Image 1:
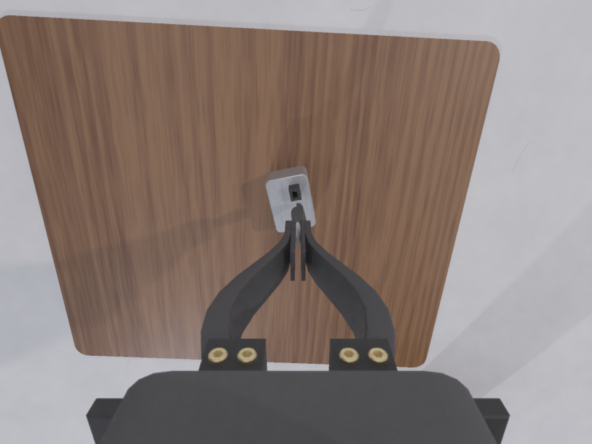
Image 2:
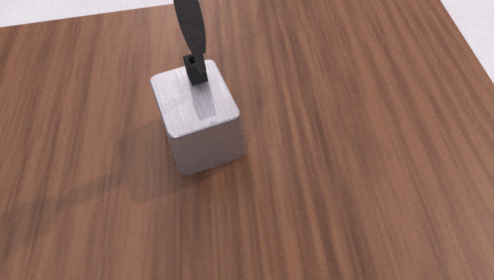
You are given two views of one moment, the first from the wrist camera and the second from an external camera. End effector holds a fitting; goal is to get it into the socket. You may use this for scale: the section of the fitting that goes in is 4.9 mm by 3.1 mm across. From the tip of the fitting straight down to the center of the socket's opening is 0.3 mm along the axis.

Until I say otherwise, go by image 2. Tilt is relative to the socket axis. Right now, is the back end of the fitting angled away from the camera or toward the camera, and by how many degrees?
Away from the camera, 4 degrees
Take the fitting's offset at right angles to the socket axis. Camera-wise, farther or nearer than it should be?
Nearer
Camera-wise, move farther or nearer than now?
Farther
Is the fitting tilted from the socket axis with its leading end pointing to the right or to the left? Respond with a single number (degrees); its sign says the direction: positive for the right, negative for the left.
1
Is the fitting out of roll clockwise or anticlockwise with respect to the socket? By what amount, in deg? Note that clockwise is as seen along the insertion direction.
Can't tell exactly from this view: somewhere between 12° clockwise and 21° anticlockwise. A closer look or another angle would help.
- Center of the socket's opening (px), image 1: (294, 194)
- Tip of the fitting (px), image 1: (299, 205)
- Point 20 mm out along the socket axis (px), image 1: (294, 205)
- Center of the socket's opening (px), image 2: (193, 59)
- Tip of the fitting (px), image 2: (201, 69)
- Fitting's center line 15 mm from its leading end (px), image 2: (194, 38)
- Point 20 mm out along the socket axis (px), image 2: (184, 19)
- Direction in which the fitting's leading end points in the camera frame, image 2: [0.12, 0.71, 0.70]
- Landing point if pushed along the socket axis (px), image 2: (202, 70)
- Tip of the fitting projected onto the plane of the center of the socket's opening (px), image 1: (299, 205)
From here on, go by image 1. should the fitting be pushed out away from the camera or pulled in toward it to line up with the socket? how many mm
pulled in toward the camera, 8 mm
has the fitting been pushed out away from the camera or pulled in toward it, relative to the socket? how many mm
pushed out away from the camera, 8 mm
